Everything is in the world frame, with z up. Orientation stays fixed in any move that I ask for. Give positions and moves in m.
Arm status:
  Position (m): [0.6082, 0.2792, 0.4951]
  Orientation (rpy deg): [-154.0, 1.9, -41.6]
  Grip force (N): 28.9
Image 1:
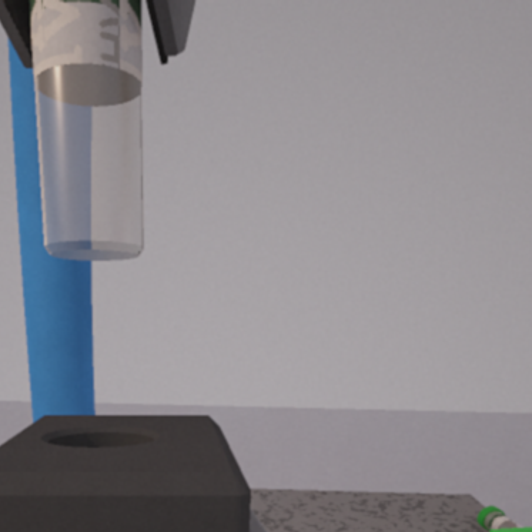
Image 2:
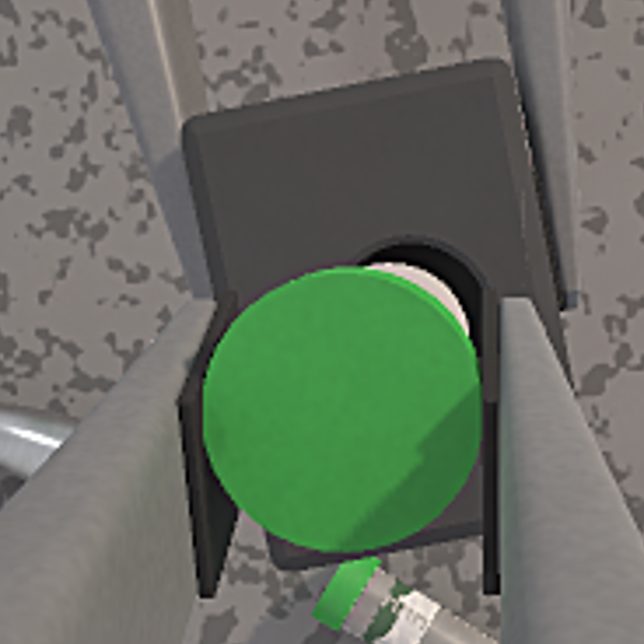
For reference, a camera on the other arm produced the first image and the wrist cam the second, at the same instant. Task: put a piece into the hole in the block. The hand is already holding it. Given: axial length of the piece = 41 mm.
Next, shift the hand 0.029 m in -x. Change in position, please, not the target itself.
[-0.0290, 0.0000, 0.0000]
